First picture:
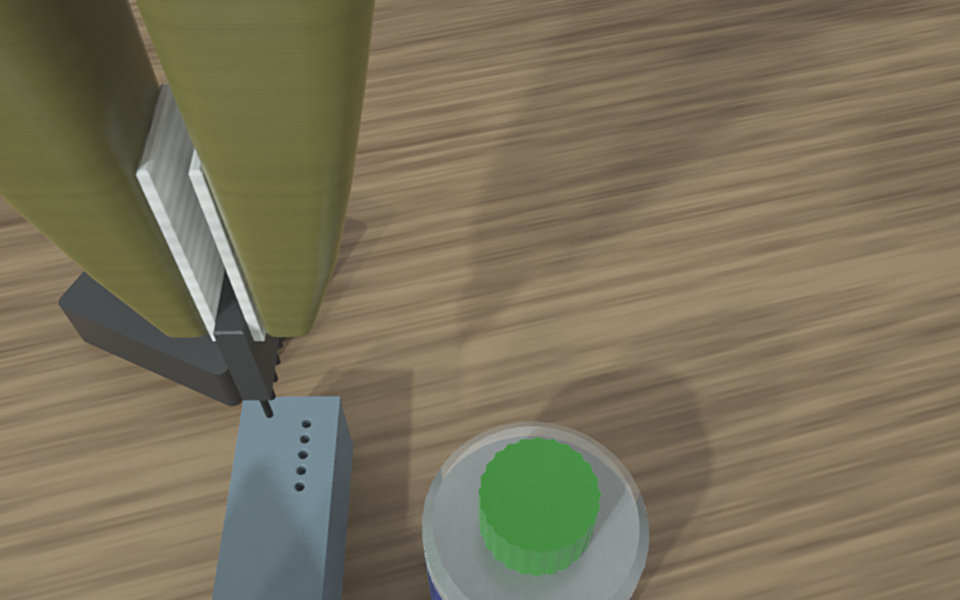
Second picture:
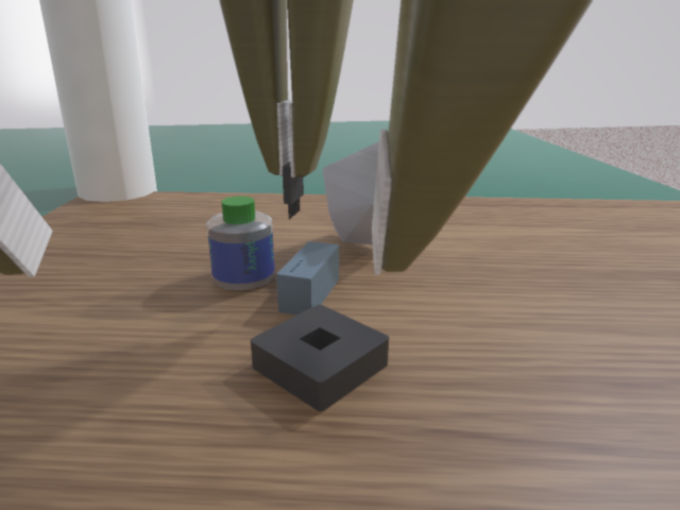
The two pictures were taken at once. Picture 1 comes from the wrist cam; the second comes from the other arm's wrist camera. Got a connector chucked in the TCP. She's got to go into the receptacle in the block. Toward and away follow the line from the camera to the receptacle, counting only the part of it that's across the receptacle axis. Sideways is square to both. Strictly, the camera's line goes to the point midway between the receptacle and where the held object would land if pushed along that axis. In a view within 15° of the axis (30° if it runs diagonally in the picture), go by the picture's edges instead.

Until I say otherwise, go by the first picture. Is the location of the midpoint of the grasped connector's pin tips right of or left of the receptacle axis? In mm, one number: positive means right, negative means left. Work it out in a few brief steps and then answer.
Lower end at [274, 379], receptacle at [303, 454]
Gap along the axis ≈ 31.1 mm
Pushed straight in, it lands at [303, 454]
Its miss has a component of 0.1 px left
Scale that way ≈ 5.01 px/mm
Offset = 0.1 / 5.01 = 0.0 mm
=> 0.0
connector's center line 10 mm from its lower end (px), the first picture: [263, 349]
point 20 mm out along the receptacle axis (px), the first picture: [285, 408]
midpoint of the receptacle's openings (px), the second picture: [296, 265]
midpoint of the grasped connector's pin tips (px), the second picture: [294, 215]
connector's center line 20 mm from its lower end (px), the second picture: [293, 180]
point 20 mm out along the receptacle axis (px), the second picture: [295, 233]
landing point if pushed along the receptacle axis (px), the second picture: [296, 265]
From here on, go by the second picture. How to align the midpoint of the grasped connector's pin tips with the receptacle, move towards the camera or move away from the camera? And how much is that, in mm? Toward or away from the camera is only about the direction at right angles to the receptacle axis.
0.0 mm
